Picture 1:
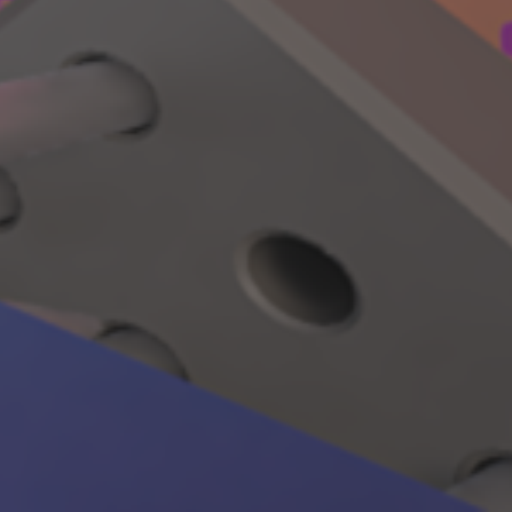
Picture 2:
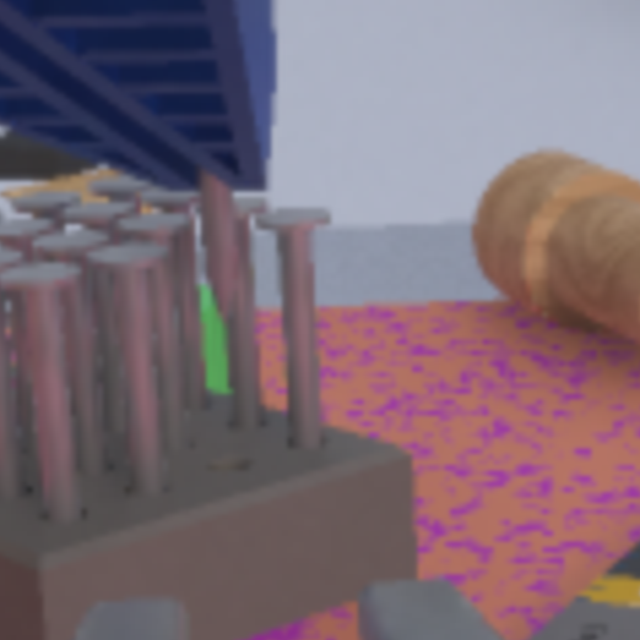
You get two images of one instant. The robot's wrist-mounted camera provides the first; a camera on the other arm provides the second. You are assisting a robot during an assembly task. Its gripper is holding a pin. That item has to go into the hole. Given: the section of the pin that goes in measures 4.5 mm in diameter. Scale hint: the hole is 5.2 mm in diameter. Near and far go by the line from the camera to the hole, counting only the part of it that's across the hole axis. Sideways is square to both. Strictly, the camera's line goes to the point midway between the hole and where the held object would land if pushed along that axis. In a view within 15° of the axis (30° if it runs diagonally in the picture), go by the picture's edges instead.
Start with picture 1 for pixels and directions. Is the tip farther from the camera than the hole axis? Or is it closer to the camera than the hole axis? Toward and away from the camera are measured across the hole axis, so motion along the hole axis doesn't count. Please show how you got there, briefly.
Picture 1: tip at (95, 321), hole at (296, 281)
Picture 2: tip at (224, 324), hole at (229, 464)
Let g be the gap along the axis, d the offset away from picture 1's camera, and s the offset downward in picture 1
s ≈ -1.5 mm
In picture 1 it looks 9.7 mm out along the axis: 0.47 g + 0.88 d + 0.01 s = 9.7
In picture 2 it looks 17.8 mm out along the axis: 0.95 g + 0.26 d - 0.15 s = 17.8
Solving: g = 18.1 mm, d = 1.4 mm
Final answer: farther
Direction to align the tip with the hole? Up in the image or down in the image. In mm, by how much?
down, 1.5 mm
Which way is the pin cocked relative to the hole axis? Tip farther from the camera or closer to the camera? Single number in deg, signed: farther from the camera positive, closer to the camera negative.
-2
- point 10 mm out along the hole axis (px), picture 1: (211, 314)
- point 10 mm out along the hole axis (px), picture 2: (224, 389)
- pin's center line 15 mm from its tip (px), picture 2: (216, 206)
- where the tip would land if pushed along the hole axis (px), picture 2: (234, 459)
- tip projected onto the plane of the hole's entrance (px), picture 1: (254, 263)
